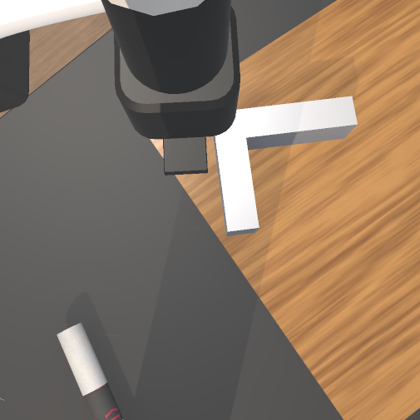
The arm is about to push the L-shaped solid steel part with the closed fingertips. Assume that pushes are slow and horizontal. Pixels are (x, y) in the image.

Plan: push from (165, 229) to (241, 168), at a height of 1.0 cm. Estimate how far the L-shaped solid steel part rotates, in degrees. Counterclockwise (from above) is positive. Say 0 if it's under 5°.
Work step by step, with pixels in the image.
In the image, it goes mostly right.
The center of mass is at (263, 149).
The push's line passes through the center of mass.
Pushing right, through the center of mass, slides it with almost no turn.
Answer: 0
